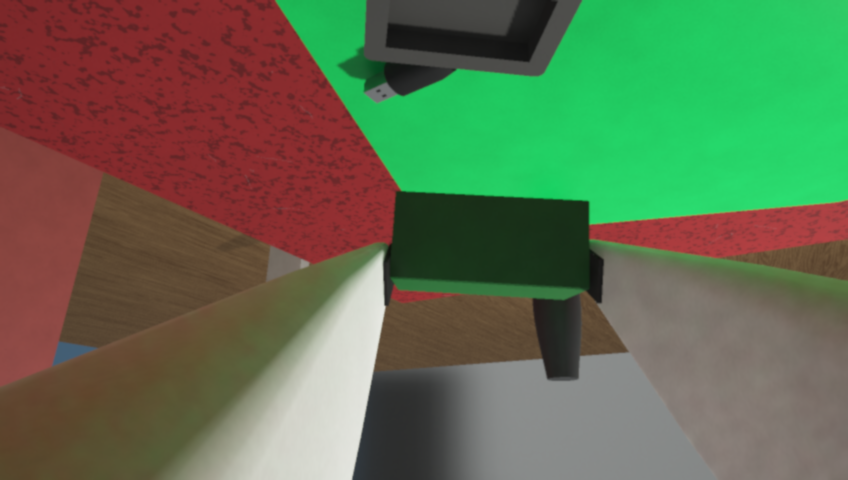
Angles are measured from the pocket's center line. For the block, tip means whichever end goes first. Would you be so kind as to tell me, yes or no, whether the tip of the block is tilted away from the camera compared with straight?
No
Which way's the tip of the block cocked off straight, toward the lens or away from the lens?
Toward
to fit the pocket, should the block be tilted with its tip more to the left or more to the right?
left
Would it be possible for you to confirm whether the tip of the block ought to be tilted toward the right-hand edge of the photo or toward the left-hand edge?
It ought to be tilted toward the left-hand edge.
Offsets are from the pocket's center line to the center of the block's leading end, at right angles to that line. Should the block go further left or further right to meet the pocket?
left
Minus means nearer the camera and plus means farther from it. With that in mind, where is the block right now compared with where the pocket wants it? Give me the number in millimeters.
+1.0 mm
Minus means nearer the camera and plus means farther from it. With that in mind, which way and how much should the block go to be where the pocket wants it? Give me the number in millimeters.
-1.0 mm
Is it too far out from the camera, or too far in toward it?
Too far out from the camera, 1.0 mm.
